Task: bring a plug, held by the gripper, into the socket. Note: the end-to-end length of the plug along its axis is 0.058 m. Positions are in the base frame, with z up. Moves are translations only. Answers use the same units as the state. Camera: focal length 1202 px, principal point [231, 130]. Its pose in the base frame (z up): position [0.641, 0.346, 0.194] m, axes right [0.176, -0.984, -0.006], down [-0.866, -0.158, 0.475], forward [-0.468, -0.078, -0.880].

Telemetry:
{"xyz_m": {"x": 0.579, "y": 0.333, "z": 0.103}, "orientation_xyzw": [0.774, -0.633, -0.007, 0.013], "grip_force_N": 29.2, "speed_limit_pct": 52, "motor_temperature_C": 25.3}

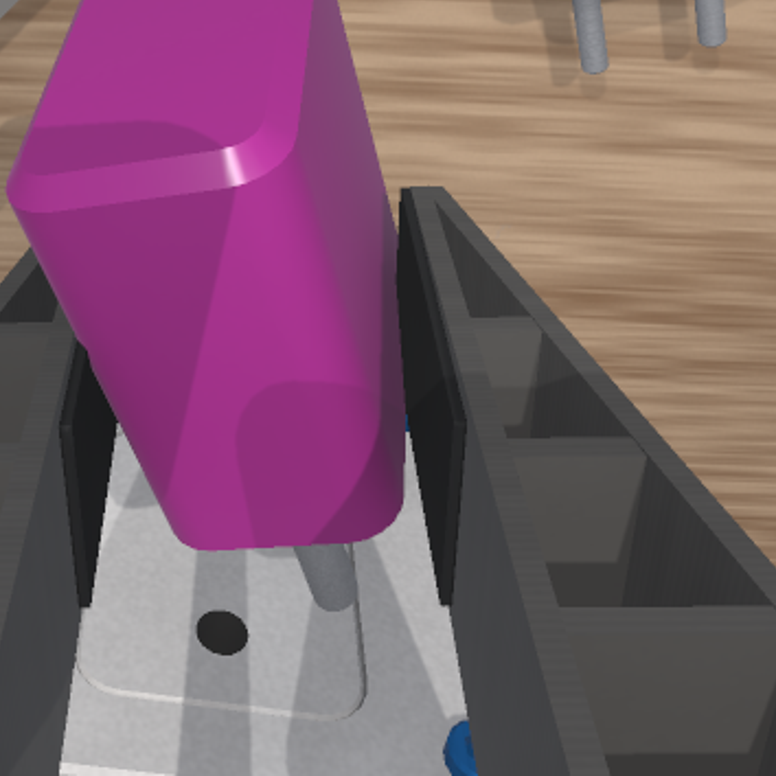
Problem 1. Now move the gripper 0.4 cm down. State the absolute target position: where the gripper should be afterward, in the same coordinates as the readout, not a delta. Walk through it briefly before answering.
Now at {"x": 0.579, "y": 0.333, "z": 0.103}
Move by {"x": 0.000, "y": 0.000, "z": -0.004}
x: 0.579 + 0.000 = 0.579
y: 0.333 + 0.000 = 0.333
z: 0.103 - 0.004 = 0.099
=> {"x": 0.579, "y": 0.333, "z": 0.099}
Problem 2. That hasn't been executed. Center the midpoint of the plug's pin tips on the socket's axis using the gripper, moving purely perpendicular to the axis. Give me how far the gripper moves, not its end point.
{"x": 0.000, "y": 0.010, "z": -0.003}
